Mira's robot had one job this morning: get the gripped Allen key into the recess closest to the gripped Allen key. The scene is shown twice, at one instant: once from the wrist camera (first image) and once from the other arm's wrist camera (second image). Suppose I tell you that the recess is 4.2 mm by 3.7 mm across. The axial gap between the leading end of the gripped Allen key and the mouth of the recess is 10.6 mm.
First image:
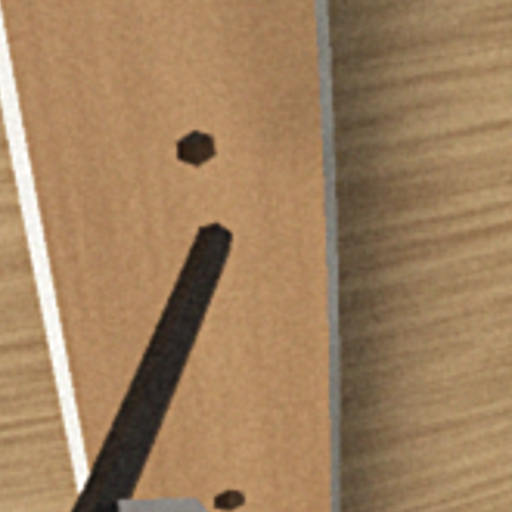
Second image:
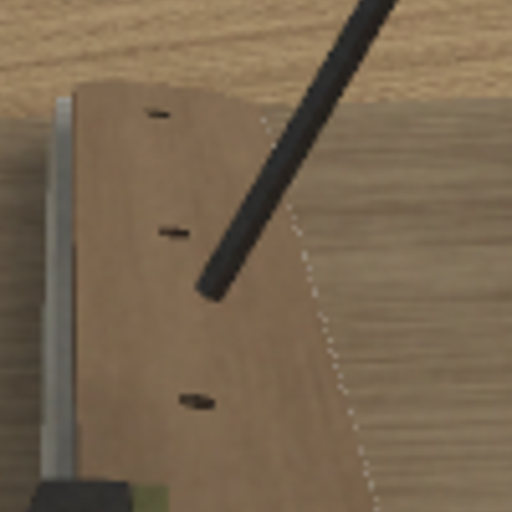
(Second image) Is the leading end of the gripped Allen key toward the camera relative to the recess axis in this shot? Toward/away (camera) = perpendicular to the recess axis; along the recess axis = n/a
no

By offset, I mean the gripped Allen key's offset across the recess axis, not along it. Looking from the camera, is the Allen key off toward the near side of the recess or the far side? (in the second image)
Far side

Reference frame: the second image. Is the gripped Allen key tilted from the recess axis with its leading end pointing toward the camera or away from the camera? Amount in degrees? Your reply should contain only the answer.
away, 5°

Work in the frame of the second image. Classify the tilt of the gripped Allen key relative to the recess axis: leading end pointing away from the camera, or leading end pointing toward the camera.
away

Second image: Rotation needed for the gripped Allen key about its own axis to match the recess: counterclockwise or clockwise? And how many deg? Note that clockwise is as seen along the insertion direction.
counterclockwise, 9°

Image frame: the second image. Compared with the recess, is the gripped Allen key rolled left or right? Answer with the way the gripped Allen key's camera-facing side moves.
left

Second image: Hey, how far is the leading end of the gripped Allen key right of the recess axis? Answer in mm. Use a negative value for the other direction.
-0.5

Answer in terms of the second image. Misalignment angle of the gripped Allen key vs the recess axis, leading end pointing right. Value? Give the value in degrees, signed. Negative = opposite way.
-20

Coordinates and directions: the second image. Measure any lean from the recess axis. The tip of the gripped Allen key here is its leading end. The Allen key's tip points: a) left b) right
a
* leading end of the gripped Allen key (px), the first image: (215, 237)
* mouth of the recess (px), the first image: (196, 148)
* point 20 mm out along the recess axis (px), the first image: (225, 285)
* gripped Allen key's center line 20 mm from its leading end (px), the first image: (157, 376)
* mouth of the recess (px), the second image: (197, 401)
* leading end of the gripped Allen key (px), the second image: (208, 293)
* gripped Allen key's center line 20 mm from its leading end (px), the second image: (305, 126)
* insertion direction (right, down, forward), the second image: [-0.13, 0.92, 0.38]
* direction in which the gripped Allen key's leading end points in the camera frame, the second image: [-0.45, 0.78, 0.44]
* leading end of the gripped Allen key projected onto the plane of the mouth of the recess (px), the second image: (193, 392)
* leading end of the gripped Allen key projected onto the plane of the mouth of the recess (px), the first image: (201, 168)
